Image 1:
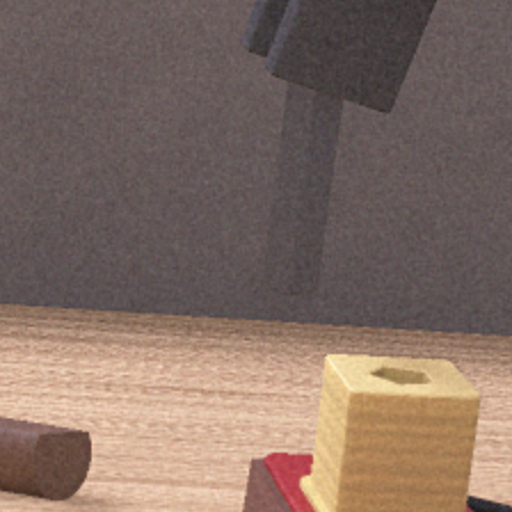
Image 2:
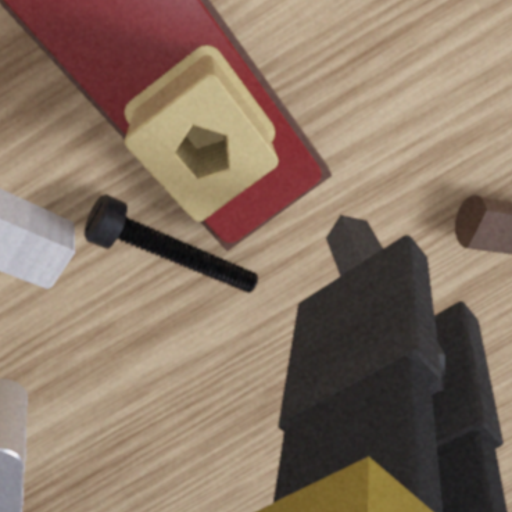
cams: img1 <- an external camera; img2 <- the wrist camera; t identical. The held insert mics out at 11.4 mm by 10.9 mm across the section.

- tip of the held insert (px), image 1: (289, 287)
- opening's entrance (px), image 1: (402, 375)
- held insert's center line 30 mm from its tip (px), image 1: (308, 145)
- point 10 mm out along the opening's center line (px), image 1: (408, 325)
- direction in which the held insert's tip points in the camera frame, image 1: [-0.10, 0.93, 0.36]
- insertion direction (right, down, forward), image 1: [-0.09, 0.95, 0.29]
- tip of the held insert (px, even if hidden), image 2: (348, 234)
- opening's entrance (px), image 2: (204, 152)
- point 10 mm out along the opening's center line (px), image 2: (205, 166)
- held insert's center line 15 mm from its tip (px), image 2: (359, 257)
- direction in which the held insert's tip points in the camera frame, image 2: [-0.21, -0.50, 0.84]
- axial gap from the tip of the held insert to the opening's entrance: 7.1 mm
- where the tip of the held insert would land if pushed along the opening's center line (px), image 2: (342, 223)
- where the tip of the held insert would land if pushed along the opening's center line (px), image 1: (285, 320)

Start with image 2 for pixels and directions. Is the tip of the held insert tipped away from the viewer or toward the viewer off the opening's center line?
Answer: away

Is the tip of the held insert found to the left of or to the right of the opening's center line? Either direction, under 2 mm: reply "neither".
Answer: right

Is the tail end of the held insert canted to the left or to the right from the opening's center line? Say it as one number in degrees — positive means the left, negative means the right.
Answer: 1

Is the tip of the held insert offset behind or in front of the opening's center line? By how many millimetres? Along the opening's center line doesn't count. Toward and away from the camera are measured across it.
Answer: behind, 27.5 mm

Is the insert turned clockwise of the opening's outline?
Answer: No.

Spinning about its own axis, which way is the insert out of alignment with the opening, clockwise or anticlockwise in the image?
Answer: It's out anticlockwise.
